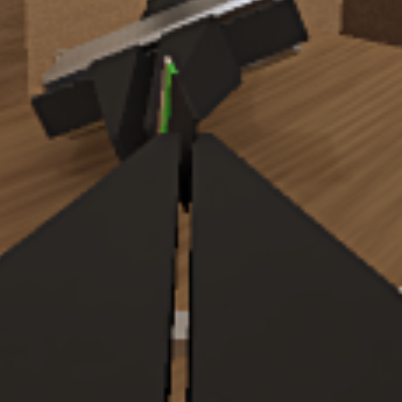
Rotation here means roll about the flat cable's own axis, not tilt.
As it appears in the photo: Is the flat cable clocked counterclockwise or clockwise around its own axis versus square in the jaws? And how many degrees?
4° clockwise
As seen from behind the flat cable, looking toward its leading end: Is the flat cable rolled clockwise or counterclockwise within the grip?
Clockwise
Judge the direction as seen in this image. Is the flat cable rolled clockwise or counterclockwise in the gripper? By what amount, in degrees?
4° clockwise
